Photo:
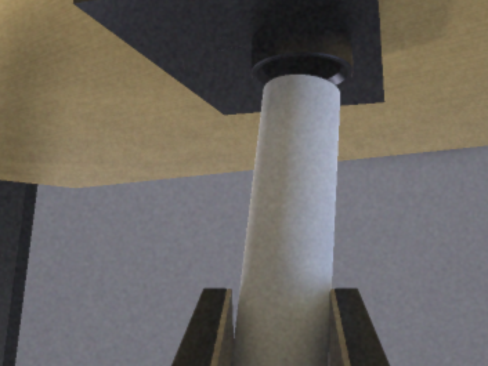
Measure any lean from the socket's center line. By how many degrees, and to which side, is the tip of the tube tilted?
5° to the right
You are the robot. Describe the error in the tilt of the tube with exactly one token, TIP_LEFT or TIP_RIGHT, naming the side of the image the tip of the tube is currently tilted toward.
TIP_RIGHT
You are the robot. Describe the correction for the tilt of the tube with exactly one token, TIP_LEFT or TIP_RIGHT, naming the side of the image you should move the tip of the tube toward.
TIP_LEFT
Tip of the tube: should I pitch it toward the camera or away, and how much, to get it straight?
Toward, 8°
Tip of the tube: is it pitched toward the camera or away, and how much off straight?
Away, 8°
